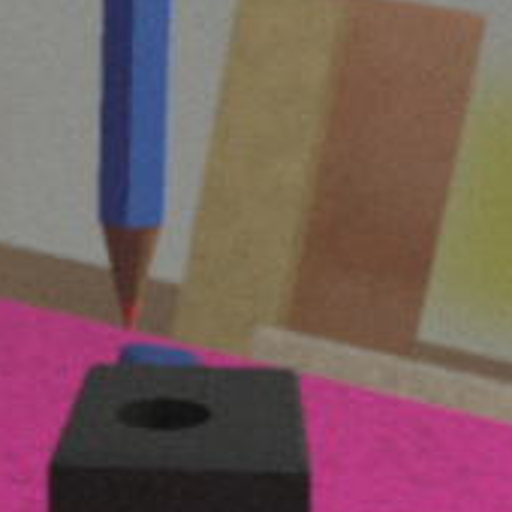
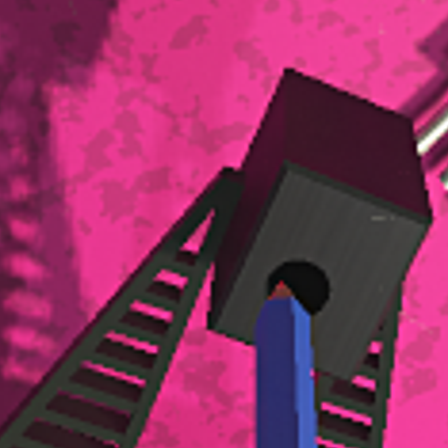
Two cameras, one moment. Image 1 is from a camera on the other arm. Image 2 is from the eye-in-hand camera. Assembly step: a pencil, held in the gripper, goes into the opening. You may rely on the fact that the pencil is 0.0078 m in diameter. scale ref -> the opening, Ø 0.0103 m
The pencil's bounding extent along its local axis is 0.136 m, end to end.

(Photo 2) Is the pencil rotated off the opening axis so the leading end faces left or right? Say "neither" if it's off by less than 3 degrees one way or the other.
neither

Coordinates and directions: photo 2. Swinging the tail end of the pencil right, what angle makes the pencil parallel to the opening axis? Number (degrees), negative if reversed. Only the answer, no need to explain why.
-1

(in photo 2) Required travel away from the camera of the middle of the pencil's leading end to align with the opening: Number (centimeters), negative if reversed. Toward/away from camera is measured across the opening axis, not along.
0.5

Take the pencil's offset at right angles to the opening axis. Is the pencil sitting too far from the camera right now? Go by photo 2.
No

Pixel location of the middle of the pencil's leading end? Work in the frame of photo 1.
(128, 328)

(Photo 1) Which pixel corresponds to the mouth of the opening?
(164, 413)

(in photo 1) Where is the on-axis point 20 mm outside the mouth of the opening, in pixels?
(165, 228)

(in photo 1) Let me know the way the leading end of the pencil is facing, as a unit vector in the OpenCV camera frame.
[-0.03, 0.98, 0.19]

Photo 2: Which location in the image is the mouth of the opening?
(297, 289)

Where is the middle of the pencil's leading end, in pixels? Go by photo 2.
(281, 284)

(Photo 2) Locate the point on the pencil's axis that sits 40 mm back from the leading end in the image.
(284, 414)

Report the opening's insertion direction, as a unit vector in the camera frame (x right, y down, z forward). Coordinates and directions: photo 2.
[-0.03, -0.36, 0.93]

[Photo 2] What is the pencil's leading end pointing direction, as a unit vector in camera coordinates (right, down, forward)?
[-0.04, -0.38, 0.93]

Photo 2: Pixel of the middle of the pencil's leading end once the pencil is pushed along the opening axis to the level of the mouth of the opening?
(281, 263)

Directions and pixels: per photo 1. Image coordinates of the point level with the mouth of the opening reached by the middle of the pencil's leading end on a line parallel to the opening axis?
(128, 402)

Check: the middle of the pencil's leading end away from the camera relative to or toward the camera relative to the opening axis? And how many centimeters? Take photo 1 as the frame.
away, 0.4 cm
